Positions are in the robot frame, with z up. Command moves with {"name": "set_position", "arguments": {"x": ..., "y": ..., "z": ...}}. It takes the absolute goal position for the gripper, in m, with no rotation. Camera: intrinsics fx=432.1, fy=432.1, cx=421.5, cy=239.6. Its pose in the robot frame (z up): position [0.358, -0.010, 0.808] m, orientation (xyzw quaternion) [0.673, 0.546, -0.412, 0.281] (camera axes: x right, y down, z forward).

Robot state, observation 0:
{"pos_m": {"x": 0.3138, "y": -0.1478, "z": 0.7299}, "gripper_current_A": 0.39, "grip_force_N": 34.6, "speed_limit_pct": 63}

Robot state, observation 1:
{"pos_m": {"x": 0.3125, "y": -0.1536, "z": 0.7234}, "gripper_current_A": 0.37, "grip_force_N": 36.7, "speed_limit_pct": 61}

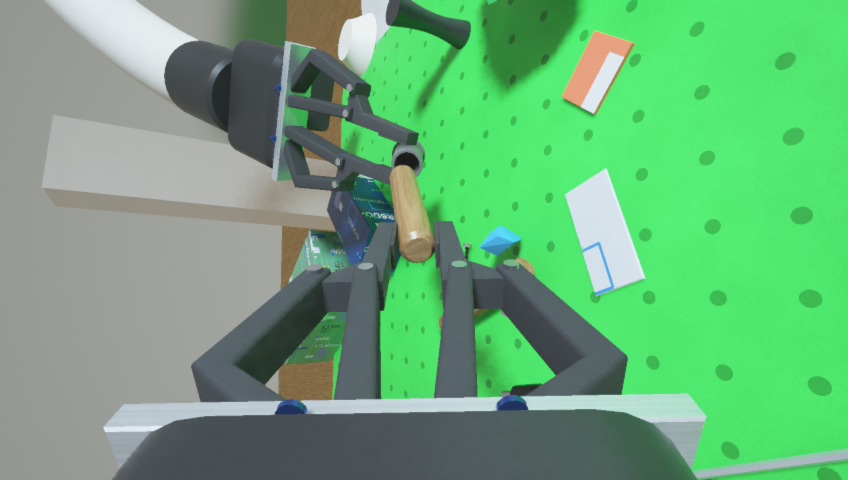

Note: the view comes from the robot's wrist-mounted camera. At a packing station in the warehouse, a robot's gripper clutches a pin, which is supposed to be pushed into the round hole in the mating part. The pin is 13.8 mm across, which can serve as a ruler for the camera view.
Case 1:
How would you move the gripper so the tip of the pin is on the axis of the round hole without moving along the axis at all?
{"name": "set_position", "arguments": {"x": 0.3092, "y": -0.1502, "z": 0.7226}}
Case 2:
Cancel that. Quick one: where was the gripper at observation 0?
{"x": 0.3138, "y": -0.1478, "z": 0.7299}
